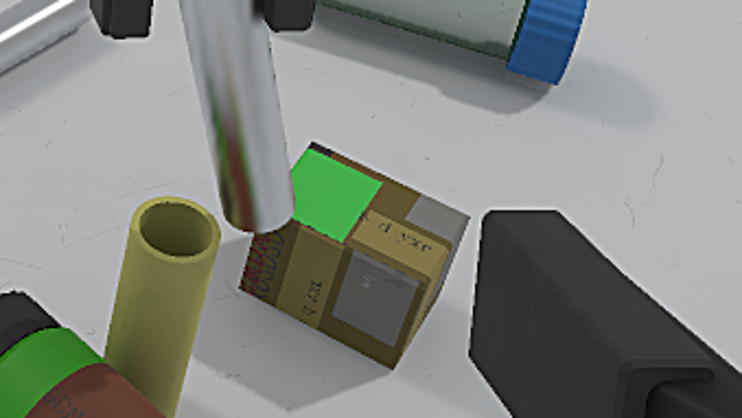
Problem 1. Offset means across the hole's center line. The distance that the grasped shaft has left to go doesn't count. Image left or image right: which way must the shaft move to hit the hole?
Image left
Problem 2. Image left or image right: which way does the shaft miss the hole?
Image right
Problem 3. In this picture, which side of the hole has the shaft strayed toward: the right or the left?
It has strayed toward the right.
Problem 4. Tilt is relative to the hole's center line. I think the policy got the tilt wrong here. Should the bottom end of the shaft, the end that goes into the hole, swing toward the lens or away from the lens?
toward
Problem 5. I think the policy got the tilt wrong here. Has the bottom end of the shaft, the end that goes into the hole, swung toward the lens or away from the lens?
away
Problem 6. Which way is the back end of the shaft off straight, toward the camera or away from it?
Toward the camera, by 7.6°.
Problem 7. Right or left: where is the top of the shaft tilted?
left
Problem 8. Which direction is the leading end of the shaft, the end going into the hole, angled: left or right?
right
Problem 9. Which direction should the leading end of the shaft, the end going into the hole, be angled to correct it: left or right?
left
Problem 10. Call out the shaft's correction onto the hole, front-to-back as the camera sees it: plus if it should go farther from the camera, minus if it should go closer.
-5.5 mm
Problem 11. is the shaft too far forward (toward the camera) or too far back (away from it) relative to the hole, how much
too far back, 5.5 mm
